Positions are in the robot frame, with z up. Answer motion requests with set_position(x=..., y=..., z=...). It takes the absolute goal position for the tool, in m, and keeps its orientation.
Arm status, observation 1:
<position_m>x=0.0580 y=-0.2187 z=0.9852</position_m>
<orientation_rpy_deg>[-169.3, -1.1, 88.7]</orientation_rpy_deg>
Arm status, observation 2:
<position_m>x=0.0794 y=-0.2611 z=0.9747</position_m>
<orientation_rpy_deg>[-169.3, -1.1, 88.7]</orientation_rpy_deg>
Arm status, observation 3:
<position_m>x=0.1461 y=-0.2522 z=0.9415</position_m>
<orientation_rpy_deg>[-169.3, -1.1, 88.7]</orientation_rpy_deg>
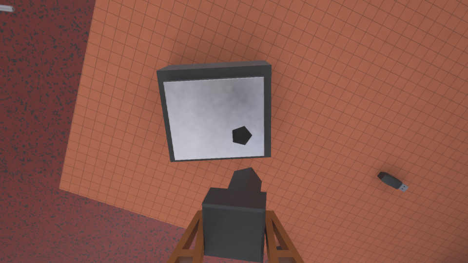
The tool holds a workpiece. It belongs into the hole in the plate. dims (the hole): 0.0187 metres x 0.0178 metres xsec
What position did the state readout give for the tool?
x=0.1461 y=-0.2522 z=0.9415
